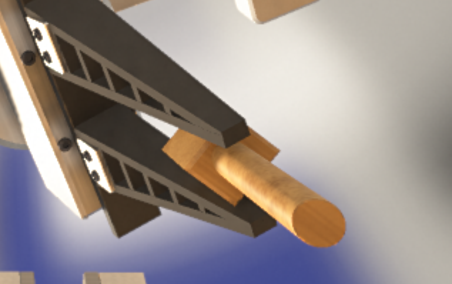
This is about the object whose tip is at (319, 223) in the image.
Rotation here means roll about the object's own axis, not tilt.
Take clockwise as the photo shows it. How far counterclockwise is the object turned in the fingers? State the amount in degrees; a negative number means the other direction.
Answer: +30

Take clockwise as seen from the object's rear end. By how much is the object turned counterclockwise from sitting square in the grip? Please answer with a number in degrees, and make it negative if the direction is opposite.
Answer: -30
